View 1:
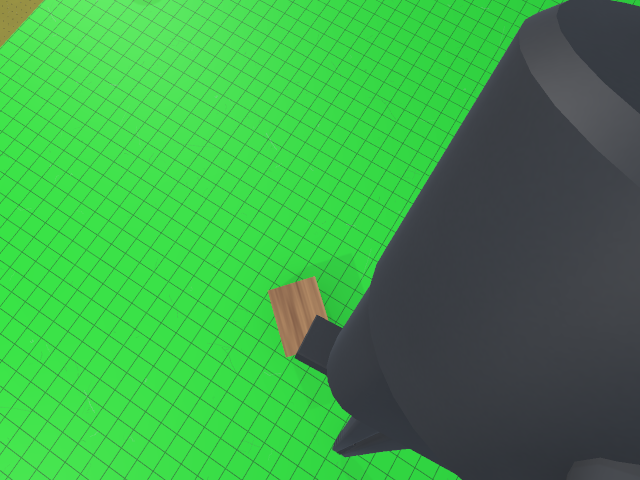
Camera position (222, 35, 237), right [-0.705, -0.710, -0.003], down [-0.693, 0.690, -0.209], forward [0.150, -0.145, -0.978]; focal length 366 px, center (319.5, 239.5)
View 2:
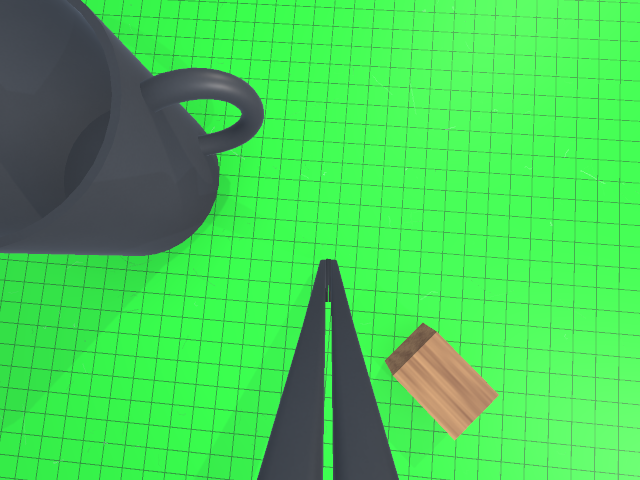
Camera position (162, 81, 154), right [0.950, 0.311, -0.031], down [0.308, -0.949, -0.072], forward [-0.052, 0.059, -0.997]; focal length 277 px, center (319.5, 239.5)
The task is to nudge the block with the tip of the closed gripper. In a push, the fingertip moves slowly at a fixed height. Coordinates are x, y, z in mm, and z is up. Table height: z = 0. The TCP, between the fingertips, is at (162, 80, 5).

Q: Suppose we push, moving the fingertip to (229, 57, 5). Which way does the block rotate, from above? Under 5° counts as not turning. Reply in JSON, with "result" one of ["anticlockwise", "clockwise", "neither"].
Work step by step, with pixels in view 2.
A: The push goes from (328, 263) to (437, 344).
In view 2, it goes mostly right.
The center of mass is at (437, 376). Projected to the push's height, it's at (434, 373).
The push's line passes above the center of mass.
Pushing right, above the center of mass, turns it clockwise.
Answer: {"result": "clockwise"}

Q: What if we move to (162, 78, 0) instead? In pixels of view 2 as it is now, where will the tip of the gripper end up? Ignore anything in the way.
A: (327, 266)

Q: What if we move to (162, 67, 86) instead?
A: (312, 316)

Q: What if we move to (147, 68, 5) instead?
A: (295, 276)
